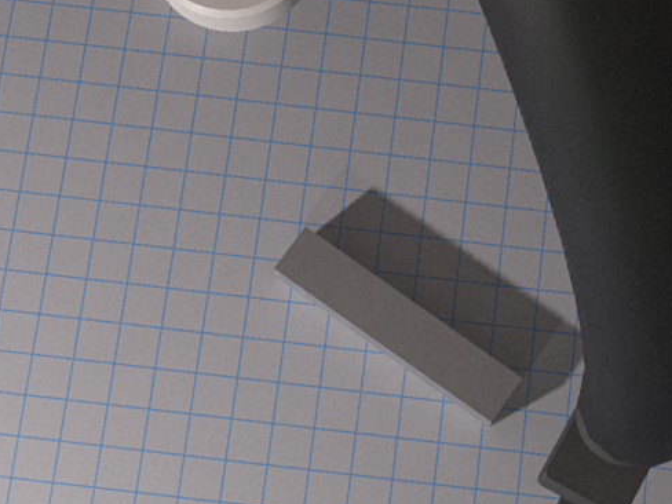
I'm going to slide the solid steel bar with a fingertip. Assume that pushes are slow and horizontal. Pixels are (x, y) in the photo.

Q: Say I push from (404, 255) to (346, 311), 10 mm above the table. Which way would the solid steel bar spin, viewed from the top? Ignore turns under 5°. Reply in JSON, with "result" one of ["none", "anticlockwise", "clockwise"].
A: {"result": "anticlockwise"}
